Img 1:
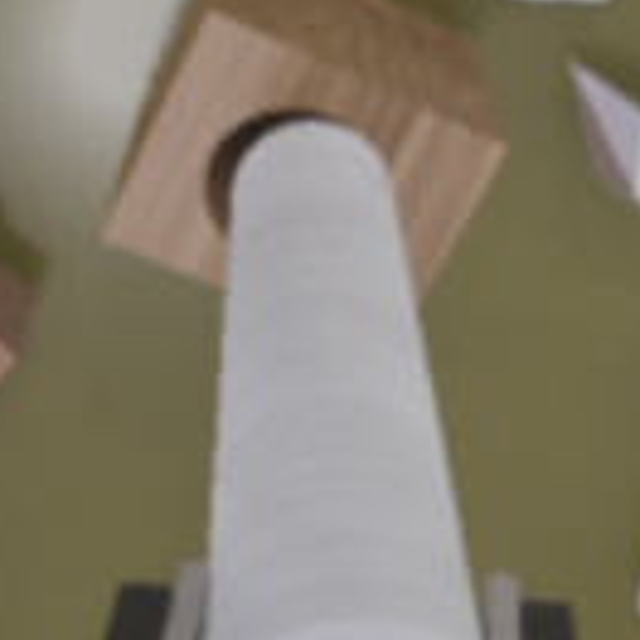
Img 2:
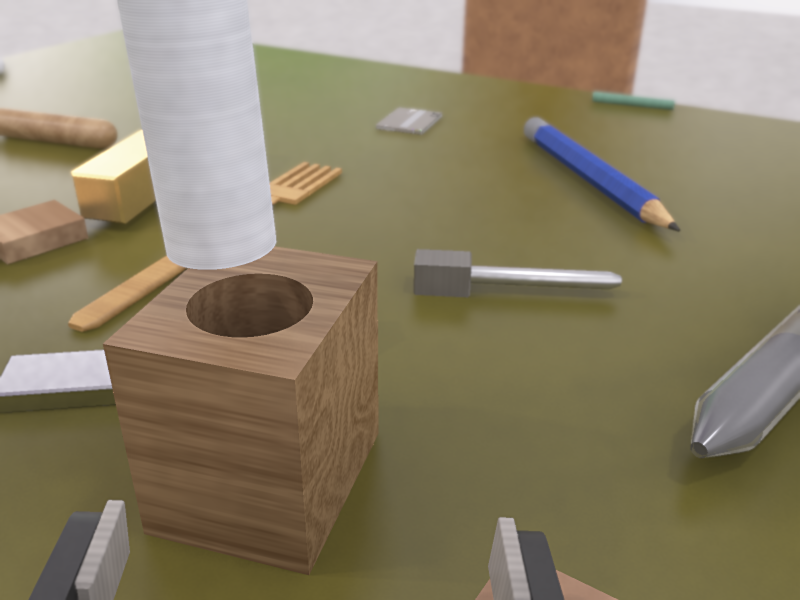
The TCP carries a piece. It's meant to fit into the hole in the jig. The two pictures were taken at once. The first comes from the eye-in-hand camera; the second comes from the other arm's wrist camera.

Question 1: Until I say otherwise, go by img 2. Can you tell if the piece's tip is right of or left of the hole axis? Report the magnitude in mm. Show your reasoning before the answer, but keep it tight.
Tip at [221, 245], hole at [250, 303]
Gap along the axis ≈ 11.3 mm
Pushed straight in, it lands at [228, 297]
Its miss has a component of 21.4 px left
Scale that way ≈ 5.33 px/mm
Offset = 21.4 / 5.33 = 4.0 mm
Answer: left, 4.0 mm

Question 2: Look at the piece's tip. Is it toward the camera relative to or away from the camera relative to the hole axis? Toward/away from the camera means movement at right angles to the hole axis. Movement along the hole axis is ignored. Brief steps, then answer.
Img 2: tip at [221, 245], hole at [250, 303]
Img 1: tip at [312, 195], hole at [292, 189]
Let g be the gap along the axis, d the offset away from img 2's camera, and s the offset to the right in img 2
s ≈ -4.0 mm
In img 2 it looks 11.3 mm out along the axis: 0.87 g + 0.5 d + 0.01 s = 11.3
In img 1 it looks 2.7 mm across the axis (right is positive): 0.99 d + 0.1 s = 2.7
Solving: g = 11.2 mm, d = 3.1 mm
Answer: away

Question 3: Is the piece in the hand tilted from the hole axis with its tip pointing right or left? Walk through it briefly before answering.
Tip at [221, 245]
30 mm back along its center line: [196, 82]
If it were straight, that would be at [202, 82]
The difference has a component of 6.7 px left
At about 6.16 px/mm, that's 6.7 / 6.16 = 1.1 mm
Its back end leans asin(1.1 / 30) = 2° that way, so its tip points right
Answer: right

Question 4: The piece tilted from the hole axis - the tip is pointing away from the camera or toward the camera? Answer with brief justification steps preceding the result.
If it were straight, the piece would be seen about 64° from end-on
It's seen about 66° from end-on
Its back end leans 66 - 64 = 2° away from the camera, so its tip points toward the camera
Answer: toward
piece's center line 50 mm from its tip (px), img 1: [325, 390]
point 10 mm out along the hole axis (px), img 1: [291, 221]
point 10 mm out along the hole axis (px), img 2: [245, 256]
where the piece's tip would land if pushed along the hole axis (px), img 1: [312, 161]

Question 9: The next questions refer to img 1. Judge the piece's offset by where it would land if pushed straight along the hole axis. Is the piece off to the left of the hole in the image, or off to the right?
It's off to the right.

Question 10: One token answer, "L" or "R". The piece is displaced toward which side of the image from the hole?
R

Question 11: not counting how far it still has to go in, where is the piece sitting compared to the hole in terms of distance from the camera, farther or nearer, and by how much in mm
nearer, 4.3 mm
